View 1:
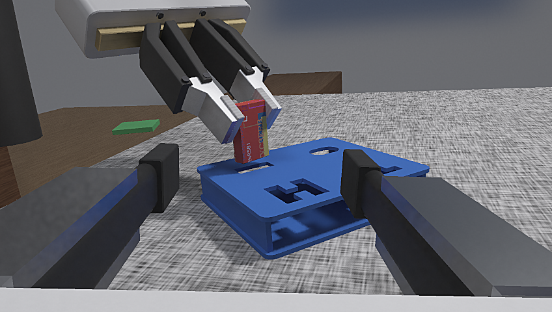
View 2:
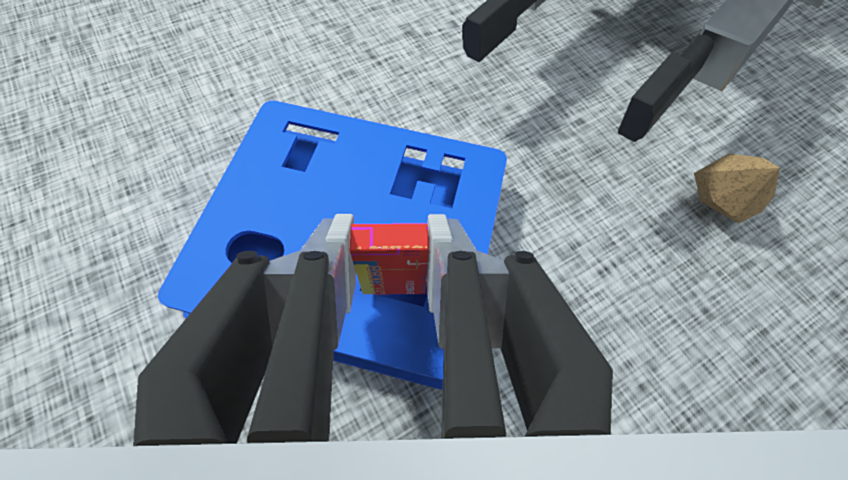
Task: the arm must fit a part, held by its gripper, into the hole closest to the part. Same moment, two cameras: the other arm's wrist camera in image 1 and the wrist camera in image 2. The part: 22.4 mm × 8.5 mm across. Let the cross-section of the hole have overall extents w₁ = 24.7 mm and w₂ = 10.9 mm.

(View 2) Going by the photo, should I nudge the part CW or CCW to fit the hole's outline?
Nudge it 16° CW.
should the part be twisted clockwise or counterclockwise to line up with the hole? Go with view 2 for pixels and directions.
clockwise
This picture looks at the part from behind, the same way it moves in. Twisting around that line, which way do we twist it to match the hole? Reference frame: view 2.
Clockwise.
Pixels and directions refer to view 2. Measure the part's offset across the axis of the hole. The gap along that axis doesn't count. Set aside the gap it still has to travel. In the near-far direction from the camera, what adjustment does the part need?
Move it farther from the camera.
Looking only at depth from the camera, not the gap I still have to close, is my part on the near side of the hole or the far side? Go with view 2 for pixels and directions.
It's on the near side.
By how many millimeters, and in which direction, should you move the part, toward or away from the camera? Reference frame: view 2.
1.3 mm away from the camera
